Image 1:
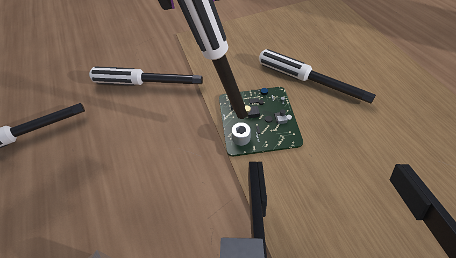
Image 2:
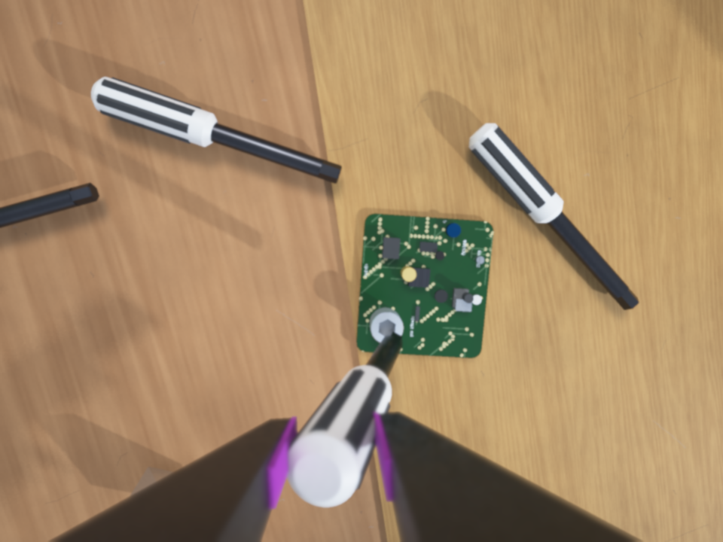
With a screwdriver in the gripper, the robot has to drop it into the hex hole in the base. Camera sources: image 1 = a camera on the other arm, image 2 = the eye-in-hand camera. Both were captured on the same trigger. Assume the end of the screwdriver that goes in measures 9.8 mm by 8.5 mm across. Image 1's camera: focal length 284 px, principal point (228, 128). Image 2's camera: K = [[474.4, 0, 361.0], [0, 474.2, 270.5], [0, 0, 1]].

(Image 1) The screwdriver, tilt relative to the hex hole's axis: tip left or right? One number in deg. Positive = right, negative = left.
+13
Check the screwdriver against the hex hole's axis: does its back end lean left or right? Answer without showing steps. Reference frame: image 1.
Left
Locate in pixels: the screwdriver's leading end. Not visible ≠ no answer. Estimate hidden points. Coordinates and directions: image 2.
(393, 341)
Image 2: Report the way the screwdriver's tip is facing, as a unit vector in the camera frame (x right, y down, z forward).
[0.20, -0.09, 0.98]
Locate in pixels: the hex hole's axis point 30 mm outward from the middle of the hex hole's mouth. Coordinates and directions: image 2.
(392, 343)
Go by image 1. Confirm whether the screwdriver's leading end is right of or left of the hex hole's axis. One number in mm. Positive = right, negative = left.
+1
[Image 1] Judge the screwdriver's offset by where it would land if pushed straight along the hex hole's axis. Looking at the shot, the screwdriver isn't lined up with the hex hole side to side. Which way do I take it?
Left
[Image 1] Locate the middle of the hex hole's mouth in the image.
(240, 129)
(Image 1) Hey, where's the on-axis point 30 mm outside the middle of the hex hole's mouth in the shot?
(240, 107)
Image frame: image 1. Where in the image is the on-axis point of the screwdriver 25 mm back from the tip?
(234, 95)
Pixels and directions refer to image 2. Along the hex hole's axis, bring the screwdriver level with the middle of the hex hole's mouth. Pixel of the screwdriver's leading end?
(389, 330)
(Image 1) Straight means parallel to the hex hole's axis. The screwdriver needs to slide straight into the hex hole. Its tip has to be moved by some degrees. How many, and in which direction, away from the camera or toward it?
2 degrees, toward the camera.
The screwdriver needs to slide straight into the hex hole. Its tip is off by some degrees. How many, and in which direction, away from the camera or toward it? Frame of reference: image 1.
2 degrees, away from the camera.
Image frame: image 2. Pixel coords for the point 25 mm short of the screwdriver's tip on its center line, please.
(385, 354)
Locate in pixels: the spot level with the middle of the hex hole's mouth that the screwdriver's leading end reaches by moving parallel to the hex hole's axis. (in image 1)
(242, 130)
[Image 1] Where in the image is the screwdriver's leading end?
(242, 115)
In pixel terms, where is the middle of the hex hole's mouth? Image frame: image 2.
(387, 328)
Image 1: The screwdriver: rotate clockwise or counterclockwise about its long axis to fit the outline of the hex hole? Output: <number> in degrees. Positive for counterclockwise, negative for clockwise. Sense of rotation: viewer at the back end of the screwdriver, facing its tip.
-6
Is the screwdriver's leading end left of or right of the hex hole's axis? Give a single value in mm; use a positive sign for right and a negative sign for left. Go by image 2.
+1
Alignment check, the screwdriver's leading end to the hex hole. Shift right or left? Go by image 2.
Left
